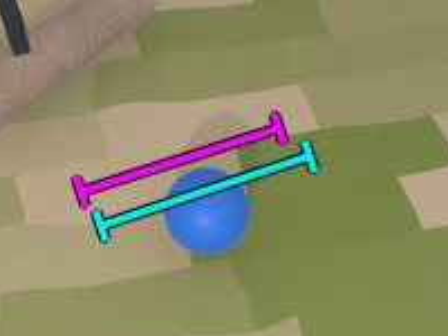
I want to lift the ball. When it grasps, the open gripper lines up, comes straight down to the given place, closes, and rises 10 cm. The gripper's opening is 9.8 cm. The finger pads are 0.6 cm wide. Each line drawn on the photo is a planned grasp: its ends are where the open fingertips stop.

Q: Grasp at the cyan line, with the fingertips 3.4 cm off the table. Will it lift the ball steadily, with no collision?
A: No.
